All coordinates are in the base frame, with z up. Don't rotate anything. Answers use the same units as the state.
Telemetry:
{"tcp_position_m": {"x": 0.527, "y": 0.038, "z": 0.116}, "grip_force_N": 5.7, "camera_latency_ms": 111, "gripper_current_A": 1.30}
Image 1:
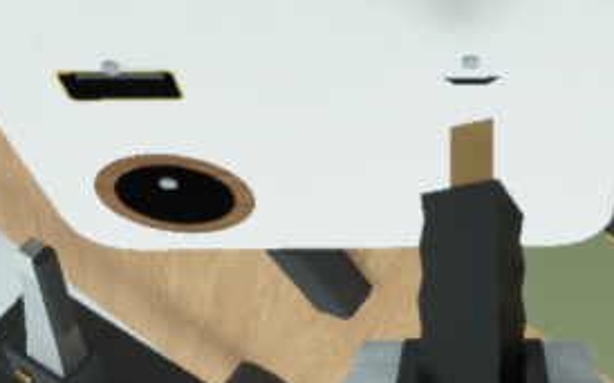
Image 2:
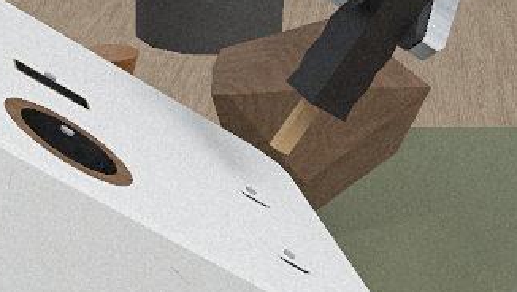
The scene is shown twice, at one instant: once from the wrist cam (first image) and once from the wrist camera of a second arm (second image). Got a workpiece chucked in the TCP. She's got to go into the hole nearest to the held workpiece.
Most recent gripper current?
1.30 A
